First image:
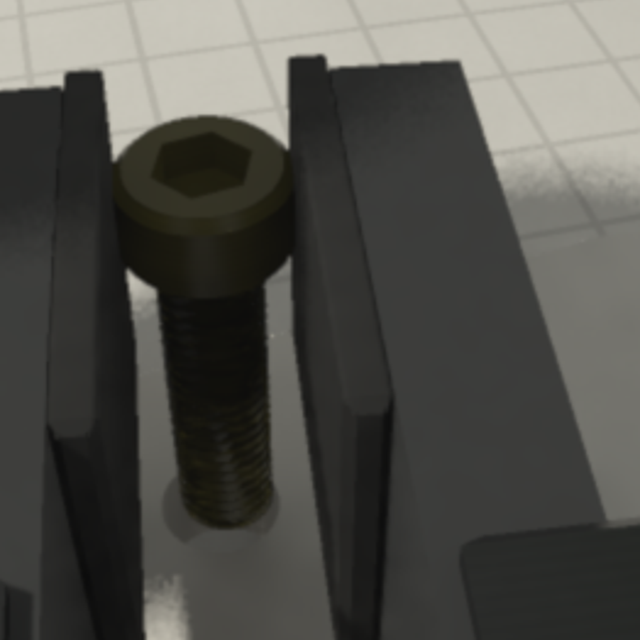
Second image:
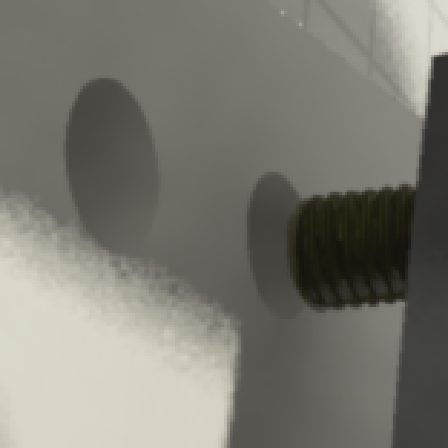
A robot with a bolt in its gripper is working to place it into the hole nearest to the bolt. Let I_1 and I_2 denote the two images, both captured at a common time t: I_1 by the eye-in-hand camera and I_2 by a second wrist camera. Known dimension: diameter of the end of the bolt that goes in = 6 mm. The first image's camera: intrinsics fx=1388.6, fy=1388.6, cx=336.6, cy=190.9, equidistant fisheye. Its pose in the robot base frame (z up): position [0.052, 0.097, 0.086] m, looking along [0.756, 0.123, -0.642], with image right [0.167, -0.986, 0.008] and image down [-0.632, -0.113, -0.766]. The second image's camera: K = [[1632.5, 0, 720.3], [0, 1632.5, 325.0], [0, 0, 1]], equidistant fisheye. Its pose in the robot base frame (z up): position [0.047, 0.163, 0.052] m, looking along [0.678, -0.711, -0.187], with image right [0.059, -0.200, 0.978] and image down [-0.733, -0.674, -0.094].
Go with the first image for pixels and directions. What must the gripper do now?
It's lined up and straight, so push it straight in.

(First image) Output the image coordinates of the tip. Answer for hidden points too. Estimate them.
(227, 494)

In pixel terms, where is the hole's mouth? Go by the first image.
(220, 504)

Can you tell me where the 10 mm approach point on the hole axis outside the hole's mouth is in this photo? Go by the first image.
(211, 401)

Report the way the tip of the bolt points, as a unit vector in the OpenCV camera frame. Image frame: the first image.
[-0.01, 0.77, 0.64]

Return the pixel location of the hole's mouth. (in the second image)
(280, 245)

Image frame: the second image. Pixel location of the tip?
(310, 254)

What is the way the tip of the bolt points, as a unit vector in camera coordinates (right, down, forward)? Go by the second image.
[-0.98, 0.09, 0.19]

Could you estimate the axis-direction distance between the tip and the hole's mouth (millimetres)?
2 mm

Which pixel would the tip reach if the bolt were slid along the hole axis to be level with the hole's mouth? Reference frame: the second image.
(283, 258)

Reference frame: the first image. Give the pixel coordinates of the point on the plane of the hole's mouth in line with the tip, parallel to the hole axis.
(228, 509)
